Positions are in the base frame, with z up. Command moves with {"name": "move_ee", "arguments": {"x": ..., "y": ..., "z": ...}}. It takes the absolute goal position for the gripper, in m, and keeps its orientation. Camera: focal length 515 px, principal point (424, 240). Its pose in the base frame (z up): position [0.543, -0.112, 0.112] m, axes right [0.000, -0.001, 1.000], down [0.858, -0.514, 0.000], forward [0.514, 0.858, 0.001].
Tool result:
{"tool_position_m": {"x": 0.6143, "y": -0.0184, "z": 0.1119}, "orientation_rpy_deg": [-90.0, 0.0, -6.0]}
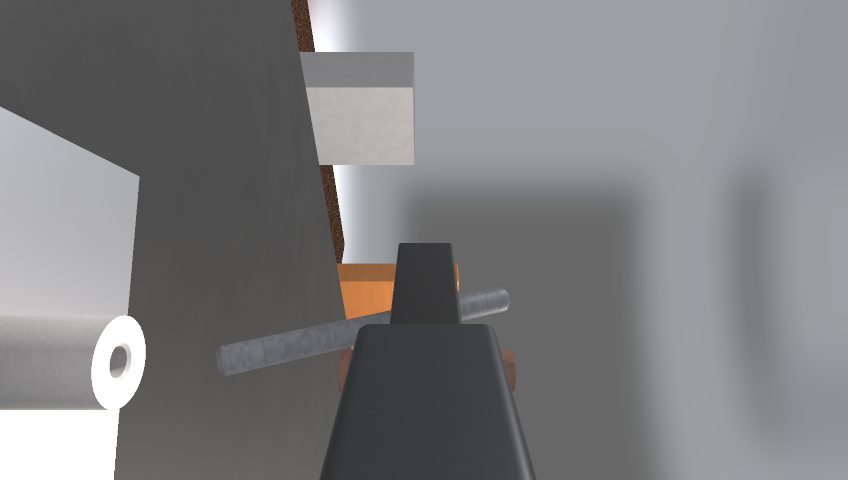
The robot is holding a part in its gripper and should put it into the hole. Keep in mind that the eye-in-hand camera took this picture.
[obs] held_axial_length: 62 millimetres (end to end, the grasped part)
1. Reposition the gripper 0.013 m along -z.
{"name": "move_ee", "arguments": {"x": 0.6143, "y": -0.0184, "z": 0.0989}}
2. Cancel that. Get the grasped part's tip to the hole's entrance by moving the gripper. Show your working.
Now at {"x": 0.6143, "y": -0.0184, "z": 0.1119}
Move by {"x": 0.0000, "y": 0.0001, "z": -0.0182}
x: 0.6143 + 0.0000 = 0.6143
y: -0.0184 + 0.0001 = -0.0183
z: 0.1119 - 0.0182 = 0.0937
=> {"name": "move_ee", "arguments": {"x": 0.6143, "y": -0.0183, "z": 0.0937}}
